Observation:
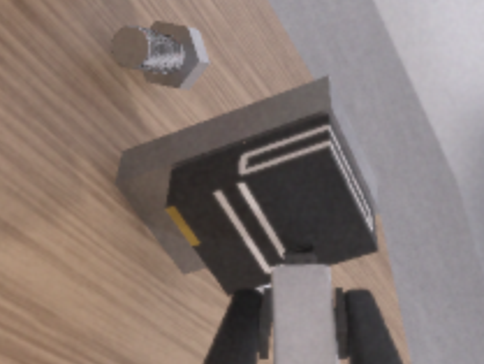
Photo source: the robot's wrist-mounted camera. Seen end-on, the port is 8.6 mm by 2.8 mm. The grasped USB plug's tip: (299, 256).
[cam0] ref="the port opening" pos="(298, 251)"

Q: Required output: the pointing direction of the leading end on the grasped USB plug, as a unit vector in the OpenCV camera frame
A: [-0.05, -0.71, 0.70]
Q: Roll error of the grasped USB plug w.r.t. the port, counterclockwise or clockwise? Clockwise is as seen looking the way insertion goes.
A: Clockwise
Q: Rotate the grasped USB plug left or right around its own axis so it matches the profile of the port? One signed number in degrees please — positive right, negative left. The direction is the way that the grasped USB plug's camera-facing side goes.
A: -22
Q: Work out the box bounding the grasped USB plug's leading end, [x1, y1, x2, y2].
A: [283, 252, 315, 260]
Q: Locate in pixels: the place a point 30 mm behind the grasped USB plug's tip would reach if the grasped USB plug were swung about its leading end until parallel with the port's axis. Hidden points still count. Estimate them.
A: (301, 348)
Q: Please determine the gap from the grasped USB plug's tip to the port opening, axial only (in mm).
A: 1.3 mm
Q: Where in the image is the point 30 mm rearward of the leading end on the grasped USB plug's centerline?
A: (304, 347)
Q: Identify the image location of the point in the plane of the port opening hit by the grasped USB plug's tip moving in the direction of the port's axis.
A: (299, 252)
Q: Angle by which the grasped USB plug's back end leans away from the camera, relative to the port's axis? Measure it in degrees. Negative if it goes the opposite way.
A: 0
